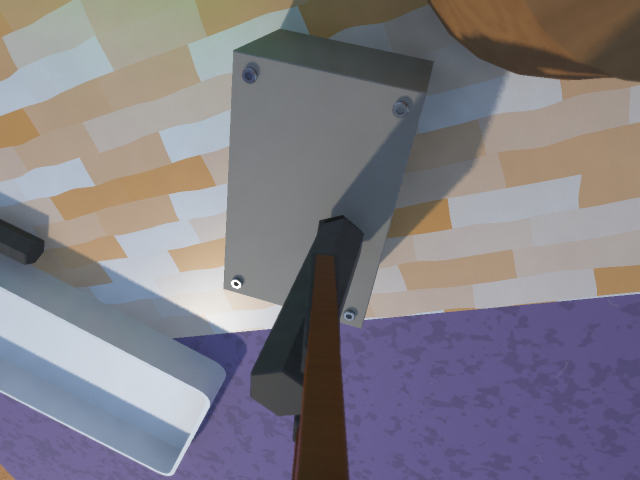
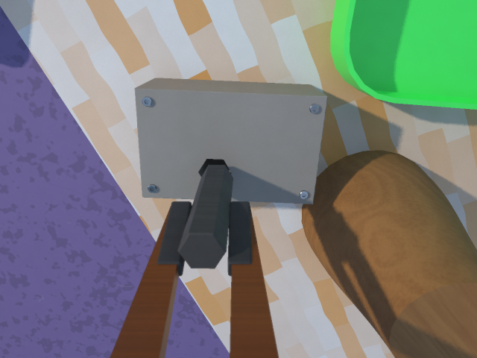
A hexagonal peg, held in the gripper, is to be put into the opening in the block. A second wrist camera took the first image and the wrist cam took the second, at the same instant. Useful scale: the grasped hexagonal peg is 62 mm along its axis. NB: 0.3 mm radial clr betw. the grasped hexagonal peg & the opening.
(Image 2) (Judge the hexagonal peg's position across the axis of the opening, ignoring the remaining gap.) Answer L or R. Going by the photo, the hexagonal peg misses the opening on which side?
R

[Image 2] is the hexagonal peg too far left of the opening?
no

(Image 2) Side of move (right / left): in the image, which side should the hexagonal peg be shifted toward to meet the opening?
Left

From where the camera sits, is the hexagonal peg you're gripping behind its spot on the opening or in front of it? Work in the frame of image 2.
Behind

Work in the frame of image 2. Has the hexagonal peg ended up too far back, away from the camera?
Yes

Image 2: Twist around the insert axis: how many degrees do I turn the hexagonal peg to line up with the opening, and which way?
2°, clockwise

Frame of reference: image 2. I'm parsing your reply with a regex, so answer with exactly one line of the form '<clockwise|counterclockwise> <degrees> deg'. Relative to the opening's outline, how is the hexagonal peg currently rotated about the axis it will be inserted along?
counterclockwise 2 deg

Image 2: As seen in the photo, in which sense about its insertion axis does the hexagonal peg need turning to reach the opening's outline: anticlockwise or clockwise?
clockwise
